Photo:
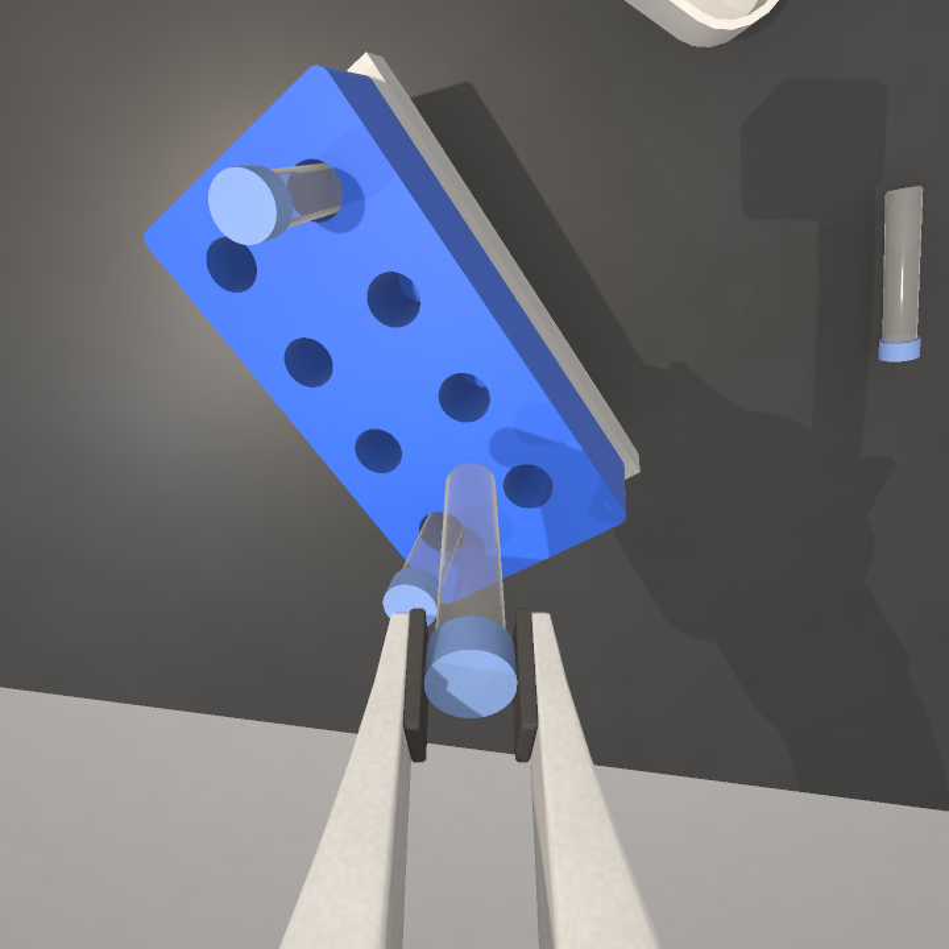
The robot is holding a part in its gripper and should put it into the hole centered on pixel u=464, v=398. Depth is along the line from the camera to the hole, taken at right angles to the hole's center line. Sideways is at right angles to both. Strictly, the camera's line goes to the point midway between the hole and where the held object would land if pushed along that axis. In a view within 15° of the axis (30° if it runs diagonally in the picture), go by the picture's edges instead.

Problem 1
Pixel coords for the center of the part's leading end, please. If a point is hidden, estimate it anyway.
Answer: x=470, y=482
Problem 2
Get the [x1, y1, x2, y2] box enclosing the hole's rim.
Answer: [438, 373, 490, 422]
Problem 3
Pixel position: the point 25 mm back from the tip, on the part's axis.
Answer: x=470, y=547
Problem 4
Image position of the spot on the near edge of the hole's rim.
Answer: x=474, y=375
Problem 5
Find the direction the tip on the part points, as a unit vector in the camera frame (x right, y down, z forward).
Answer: [-0.01, -0.47, 0.88]
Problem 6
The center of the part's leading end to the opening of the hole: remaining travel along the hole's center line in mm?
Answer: 25.6 mm
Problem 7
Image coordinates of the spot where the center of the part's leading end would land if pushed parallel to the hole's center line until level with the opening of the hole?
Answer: x=490, y=435
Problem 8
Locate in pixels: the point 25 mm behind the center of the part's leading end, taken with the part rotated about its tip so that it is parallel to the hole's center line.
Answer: x=445, y=546
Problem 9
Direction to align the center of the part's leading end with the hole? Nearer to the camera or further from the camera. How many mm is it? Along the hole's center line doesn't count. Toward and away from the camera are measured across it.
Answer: Nearer, 6.1 mm
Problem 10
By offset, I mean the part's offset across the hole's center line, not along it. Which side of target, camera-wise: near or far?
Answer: Far.
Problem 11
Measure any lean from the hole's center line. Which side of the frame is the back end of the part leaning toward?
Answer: Right
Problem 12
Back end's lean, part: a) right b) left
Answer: a
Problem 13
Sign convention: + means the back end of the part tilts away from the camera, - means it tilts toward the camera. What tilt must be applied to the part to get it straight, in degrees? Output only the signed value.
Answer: +4
